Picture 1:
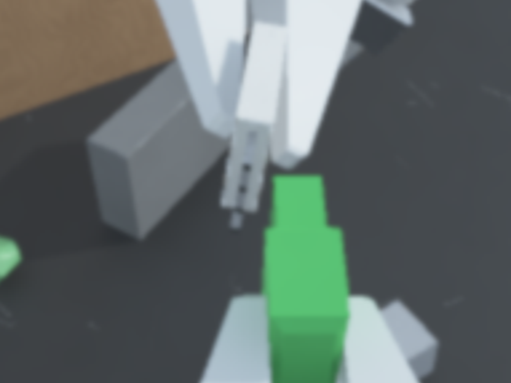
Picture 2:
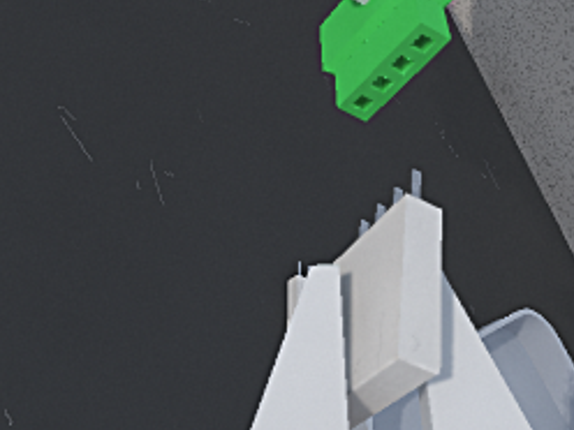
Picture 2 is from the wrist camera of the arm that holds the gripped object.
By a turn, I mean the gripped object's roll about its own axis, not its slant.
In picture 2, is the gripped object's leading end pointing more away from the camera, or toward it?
Away

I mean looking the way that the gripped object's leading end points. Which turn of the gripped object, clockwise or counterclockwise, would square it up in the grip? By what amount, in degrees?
28.5 degrees counterclockwise

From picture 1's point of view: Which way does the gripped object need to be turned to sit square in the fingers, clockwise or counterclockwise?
Clockwise

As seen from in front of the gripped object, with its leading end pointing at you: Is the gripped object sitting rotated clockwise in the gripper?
No
